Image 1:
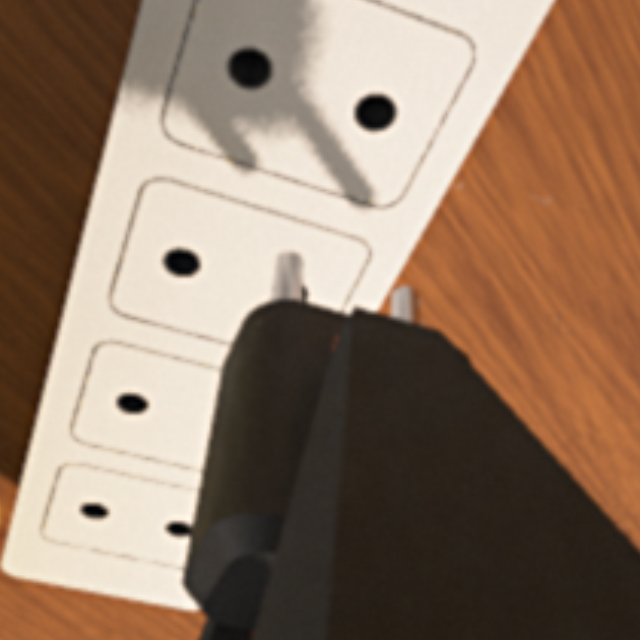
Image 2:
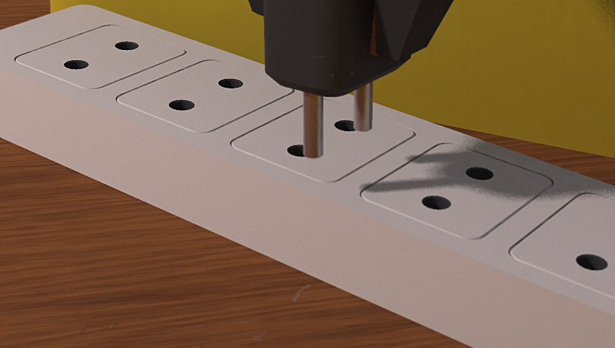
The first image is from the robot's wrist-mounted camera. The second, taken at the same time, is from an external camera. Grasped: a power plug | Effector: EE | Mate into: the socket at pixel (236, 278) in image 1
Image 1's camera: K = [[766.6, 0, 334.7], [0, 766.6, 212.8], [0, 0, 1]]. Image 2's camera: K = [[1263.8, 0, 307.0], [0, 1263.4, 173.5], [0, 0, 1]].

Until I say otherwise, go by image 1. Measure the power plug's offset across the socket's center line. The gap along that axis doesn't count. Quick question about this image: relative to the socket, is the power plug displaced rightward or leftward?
It's displaced rightward.
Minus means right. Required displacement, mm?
17.9 mm
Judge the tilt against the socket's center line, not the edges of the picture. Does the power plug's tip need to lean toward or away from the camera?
It needs to lean away from the camera.
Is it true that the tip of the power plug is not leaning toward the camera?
No
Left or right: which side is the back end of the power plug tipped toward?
Left
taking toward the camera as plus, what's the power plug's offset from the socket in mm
+9.2 mm
